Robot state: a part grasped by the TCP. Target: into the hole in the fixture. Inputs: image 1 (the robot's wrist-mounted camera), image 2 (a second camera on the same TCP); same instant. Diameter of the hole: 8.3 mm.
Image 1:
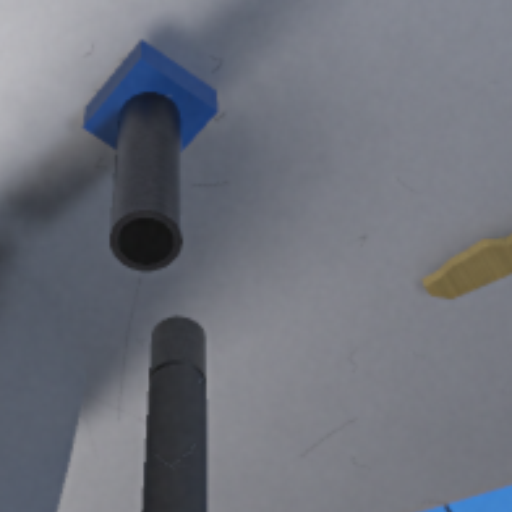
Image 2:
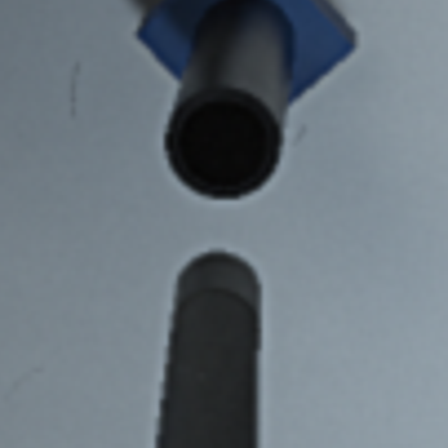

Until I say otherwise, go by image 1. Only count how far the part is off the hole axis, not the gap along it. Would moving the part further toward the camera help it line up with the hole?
No

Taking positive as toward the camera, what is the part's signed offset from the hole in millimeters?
+2.0 mm

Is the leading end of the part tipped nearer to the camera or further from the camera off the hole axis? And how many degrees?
further, 2 deg

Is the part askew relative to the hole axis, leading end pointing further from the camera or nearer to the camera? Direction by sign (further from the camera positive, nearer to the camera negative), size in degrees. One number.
2

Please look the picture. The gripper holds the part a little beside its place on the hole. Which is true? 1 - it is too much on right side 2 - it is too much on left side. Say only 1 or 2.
1
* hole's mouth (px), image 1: (145, 241)
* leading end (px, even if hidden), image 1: (178, 334)
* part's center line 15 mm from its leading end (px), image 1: (177, 405)
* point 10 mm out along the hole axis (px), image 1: (144, 279)
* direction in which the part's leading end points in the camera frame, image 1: [0.17, -0.49, 0.85]
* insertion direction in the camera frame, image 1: [0.15, -0.52, 0.84]
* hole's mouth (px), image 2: (223, 143)
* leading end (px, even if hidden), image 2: (218, 288)
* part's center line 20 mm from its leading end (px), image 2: (212, 374)
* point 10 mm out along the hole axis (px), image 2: (216, 175)
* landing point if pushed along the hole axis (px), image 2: (235, 196)
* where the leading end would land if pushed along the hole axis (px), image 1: (177, 230)
